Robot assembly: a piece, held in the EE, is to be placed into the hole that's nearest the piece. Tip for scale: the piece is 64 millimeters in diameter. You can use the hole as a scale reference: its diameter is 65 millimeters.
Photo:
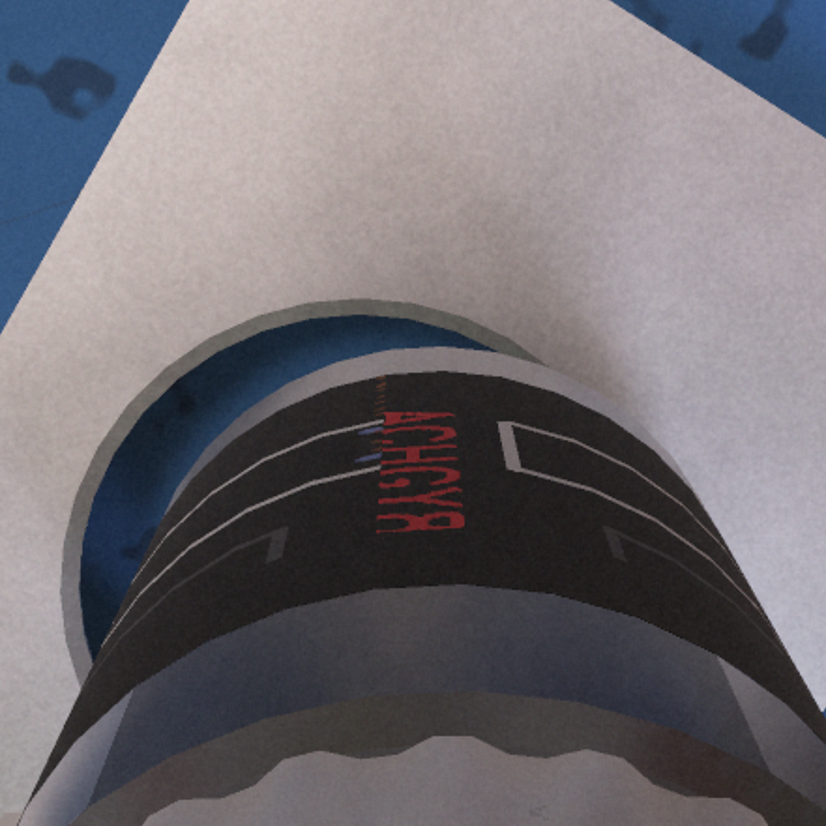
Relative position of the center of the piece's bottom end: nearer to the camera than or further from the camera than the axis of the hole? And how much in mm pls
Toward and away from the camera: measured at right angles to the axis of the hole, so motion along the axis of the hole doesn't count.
2.0 mm further

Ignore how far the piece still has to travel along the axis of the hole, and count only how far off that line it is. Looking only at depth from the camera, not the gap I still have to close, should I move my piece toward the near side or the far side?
Toward the near side.

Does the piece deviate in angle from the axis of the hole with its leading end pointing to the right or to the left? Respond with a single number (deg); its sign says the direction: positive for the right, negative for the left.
7

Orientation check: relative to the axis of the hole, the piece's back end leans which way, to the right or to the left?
Left

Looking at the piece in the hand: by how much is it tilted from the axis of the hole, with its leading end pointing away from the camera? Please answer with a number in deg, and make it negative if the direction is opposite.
-2
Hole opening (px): [357, 589]
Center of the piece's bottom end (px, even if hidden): [434, 626]
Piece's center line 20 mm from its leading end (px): [436, 708]
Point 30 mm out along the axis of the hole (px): [377, 684]
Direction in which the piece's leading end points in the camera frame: [0.02, -0.24, 0.97]
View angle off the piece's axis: 23°
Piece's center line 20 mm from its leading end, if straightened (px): [457, 696]
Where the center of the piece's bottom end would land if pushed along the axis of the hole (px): [420, 588]
